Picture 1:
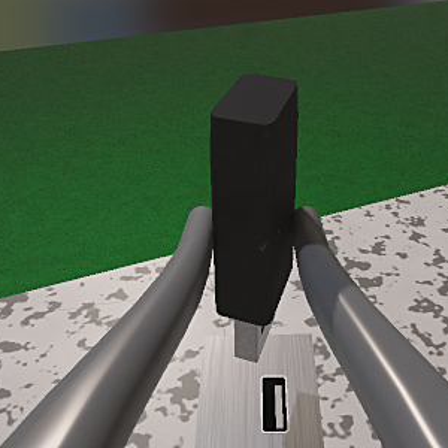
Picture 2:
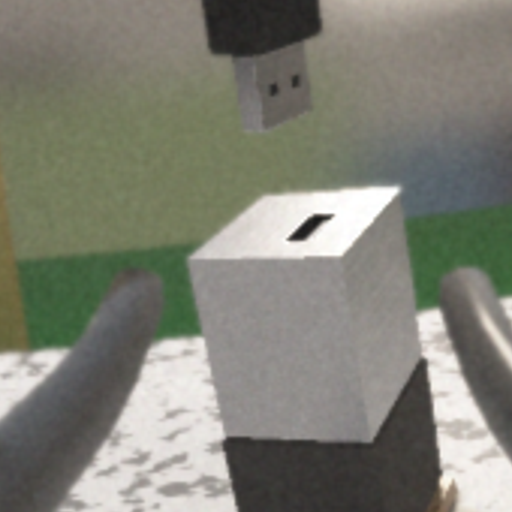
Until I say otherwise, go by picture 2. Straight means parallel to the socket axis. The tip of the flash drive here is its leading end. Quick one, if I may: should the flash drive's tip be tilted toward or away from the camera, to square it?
Toward
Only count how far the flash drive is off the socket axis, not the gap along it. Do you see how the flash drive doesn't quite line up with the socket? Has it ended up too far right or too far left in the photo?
It's ended up too far left.
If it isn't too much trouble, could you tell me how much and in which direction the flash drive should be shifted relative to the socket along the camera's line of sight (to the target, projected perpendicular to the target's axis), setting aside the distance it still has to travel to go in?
3 mm toward the camera
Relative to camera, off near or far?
Far
